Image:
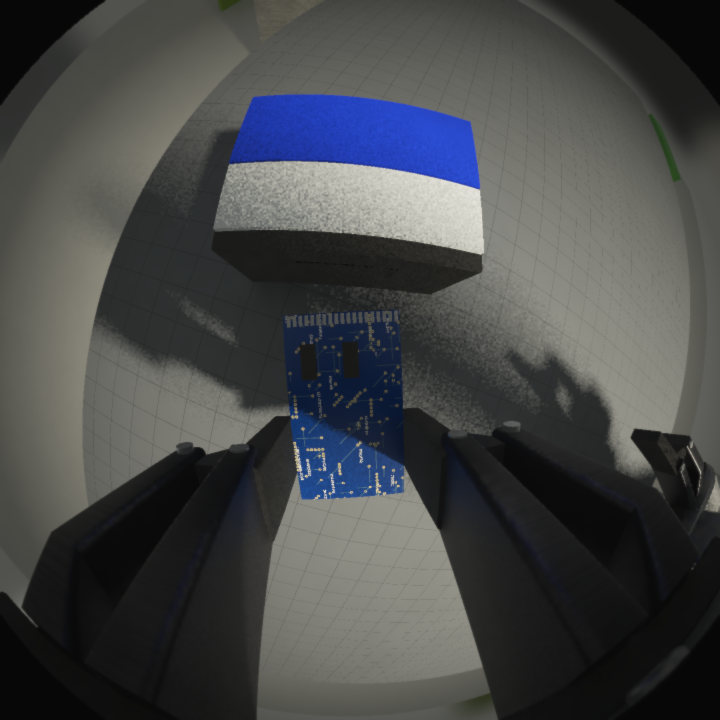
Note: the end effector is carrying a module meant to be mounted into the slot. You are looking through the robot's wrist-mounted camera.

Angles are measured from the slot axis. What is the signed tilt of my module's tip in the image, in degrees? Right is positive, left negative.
-7°
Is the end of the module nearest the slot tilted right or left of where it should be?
left
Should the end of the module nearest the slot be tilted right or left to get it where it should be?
right
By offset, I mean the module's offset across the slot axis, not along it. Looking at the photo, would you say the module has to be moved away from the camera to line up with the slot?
Yes
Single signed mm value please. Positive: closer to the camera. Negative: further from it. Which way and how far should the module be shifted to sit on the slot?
-10.0
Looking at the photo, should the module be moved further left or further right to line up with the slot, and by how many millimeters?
Further right, 1.2 mm
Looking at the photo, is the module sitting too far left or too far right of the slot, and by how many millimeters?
Too far left, 1.2 mm
